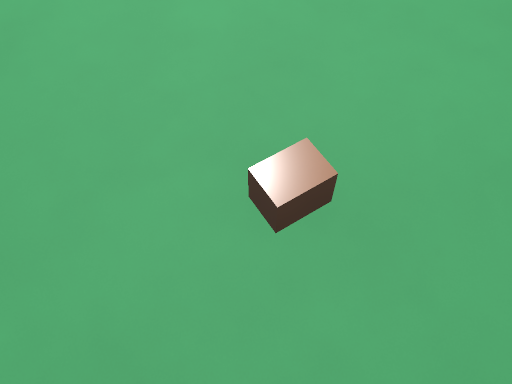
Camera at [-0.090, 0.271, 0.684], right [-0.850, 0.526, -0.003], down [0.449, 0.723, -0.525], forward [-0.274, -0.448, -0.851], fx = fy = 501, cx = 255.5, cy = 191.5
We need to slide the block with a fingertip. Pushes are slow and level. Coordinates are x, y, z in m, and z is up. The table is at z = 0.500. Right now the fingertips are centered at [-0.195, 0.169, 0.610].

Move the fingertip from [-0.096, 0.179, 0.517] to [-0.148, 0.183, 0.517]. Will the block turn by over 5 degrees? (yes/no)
no
